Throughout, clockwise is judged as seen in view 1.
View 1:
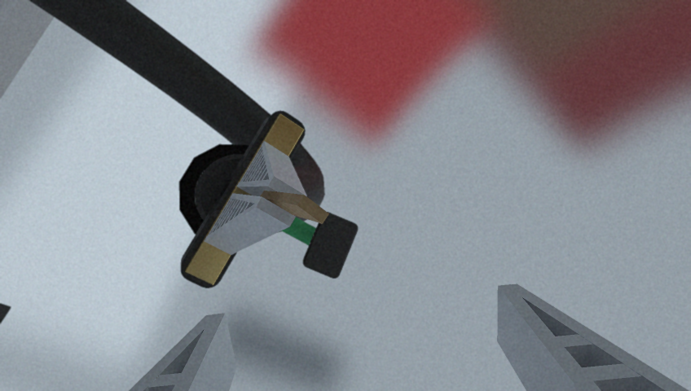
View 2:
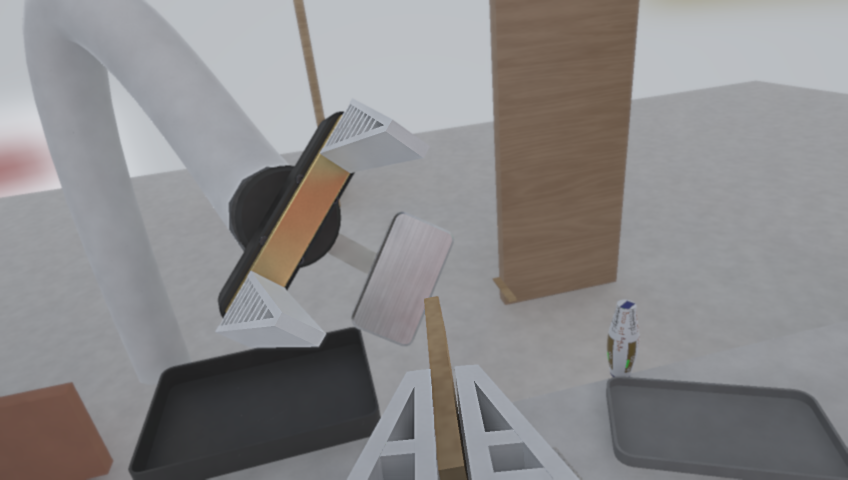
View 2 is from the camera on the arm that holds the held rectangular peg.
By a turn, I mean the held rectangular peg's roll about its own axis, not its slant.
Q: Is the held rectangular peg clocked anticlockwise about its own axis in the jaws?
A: no
